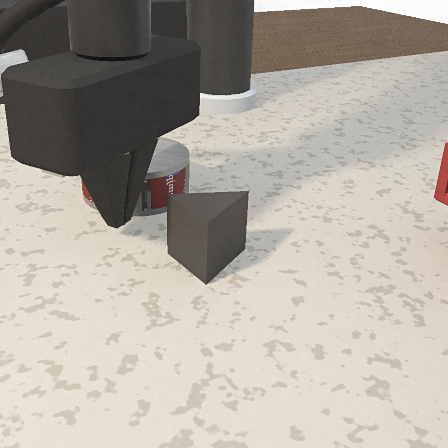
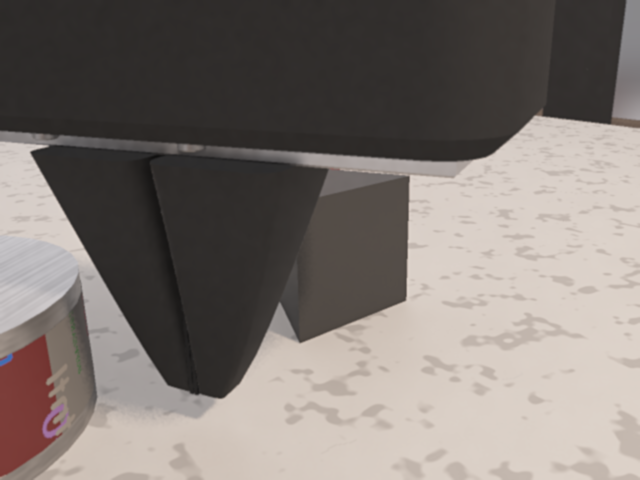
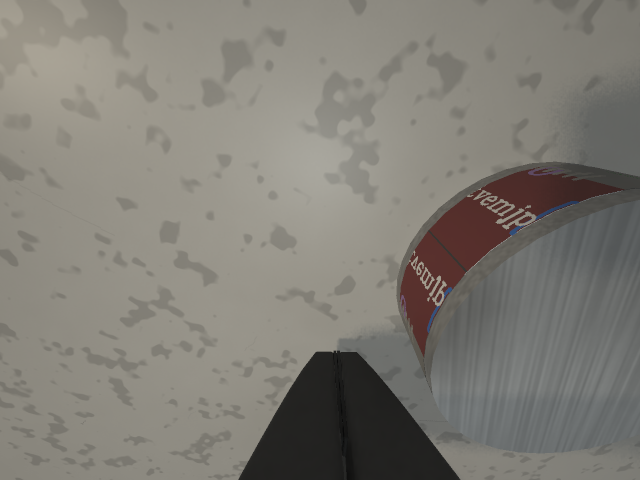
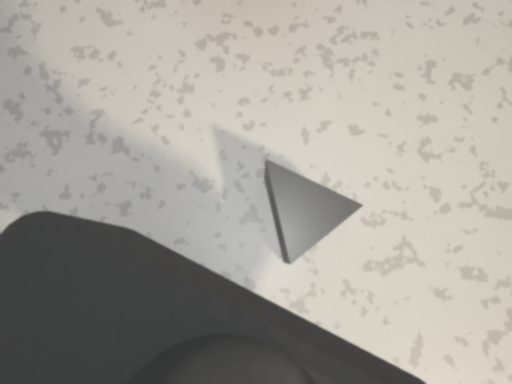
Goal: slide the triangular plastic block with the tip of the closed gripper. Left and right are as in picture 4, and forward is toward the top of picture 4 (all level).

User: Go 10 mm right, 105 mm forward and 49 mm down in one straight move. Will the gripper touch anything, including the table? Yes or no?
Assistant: Yes
